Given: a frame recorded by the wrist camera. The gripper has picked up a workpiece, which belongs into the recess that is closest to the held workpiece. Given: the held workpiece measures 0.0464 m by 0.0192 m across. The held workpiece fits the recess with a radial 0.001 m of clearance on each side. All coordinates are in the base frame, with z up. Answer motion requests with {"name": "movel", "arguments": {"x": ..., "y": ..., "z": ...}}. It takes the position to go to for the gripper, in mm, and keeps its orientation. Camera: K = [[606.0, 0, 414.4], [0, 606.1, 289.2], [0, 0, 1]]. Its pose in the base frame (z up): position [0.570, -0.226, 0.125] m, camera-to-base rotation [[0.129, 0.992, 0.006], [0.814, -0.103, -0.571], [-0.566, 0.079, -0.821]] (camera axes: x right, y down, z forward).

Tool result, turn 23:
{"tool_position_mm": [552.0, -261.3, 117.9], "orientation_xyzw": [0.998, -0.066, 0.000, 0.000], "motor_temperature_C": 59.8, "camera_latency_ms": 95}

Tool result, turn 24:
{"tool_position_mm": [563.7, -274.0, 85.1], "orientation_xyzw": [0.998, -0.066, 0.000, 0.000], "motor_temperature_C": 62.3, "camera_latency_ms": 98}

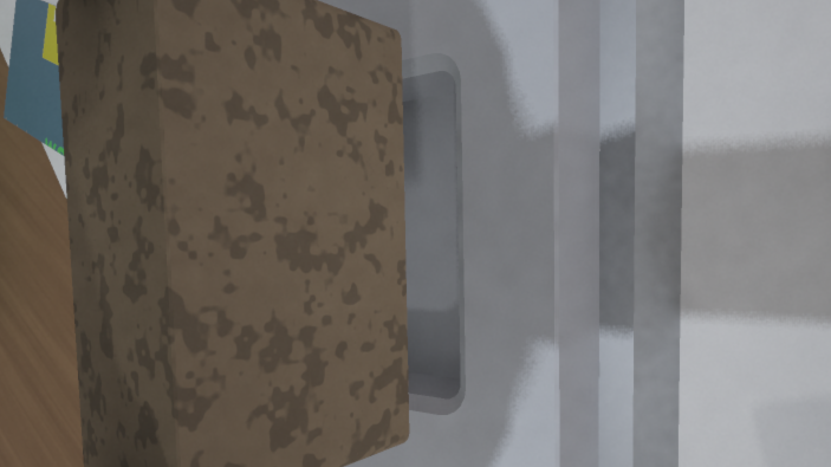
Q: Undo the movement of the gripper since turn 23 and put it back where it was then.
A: {"name": "movel", "arguments": {"x": 552.0, "y": -261.3, "z": 117.9}}
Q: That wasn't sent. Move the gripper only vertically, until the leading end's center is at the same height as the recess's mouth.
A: {"name": "movel", "arguments": {"x": 563.7, "y": -274.0, "z": 66.4}}
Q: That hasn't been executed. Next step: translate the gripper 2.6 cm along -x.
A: {"name": "movel", "arguments": {"x": 537.7, "y": -274.0, "z": 85.1}}
